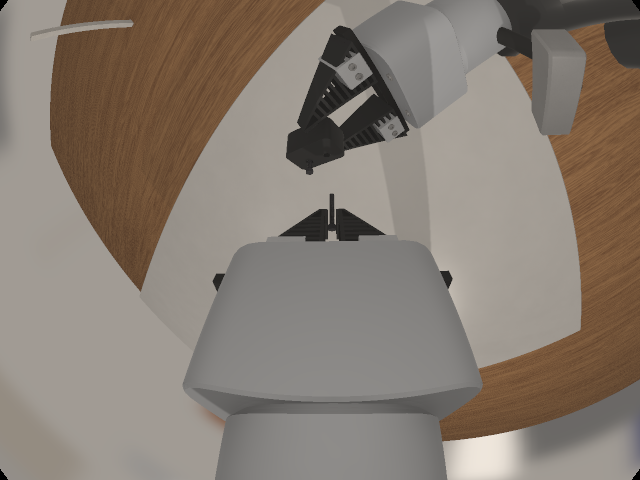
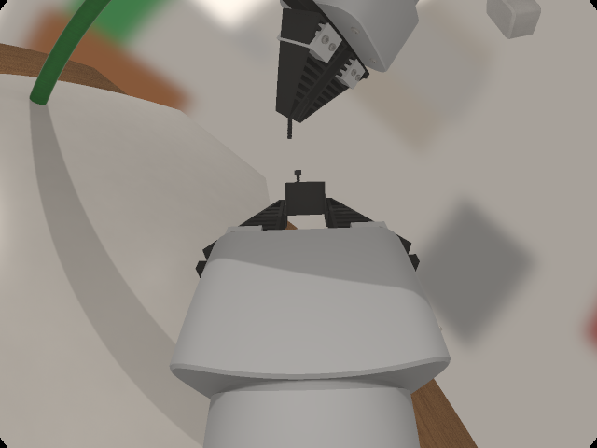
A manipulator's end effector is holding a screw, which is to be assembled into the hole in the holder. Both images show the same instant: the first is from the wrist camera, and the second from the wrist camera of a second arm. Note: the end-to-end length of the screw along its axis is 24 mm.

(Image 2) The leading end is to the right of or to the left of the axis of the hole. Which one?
left
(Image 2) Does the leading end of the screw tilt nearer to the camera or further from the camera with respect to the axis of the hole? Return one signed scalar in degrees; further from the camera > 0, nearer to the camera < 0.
+1
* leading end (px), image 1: (331, 194)
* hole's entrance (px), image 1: (326, 155)
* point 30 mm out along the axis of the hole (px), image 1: (327, 195)
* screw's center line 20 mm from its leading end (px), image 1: (332, 224)
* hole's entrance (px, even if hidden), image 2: (297, 182)
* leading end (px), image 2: (289, 138)
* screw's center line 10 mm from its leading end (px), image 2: (289, 123)
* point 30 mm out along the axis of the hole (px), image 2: (295, 134)
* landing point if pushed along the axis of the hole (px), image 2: (291, 183)
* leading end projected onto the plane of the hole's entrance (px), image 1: (331, 157)
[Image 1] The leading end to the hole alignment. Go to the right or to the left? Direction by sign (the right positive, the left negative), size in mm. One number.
-3
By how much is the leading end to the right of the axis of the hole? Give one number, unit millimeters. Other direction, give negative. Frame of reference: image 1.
+3
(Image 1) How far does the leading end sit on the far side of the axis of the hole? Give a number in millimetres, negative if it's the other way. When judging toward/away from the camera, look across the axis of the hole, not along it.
+3
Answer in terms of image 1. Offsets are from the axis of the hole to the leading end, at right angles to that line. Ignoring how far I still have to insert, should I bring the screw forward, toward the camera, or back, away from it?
I should bring it forward.
